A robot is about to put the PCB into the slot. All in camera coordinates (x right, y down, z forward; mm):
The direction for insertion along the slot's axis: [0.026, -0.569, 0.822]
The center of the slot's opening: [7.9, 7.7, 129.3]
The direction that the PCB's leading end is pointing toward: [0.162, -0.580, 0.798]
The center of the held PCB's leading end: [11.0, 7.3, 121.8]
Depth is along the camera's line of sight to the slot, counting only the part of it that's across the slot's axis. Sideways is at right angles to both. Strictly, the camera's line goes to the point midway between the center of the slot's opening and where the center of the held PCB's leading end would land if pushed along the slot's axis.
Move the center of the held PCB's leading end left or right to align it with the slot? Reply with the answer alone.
Left
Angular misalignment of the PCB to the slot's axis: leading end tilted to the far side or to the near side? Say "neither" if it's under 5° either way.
neither
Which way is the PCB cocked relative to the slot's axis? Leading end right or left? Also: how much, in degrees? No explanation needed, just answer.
8° right
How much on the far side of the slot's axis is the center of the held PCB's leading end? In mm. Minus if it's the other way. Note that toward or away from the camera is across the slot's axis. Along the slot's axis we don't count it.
-4.3
